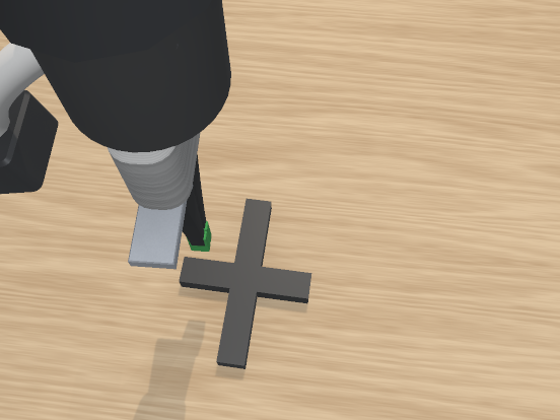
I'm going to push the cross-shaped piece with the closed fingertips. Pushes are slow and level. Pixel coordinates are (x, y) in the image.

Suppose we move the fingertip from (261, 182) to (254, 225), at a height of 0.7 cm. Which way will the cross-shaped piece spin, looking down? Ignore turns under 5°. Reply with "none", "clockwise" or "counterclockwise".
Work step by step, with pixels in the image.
In the image, it goes mostly down.
The center of mass is at (245, 280).
The push's line passes through the center of mass.
Pushing down, through the center of mass, slides it with almost no turn.
Answer: none
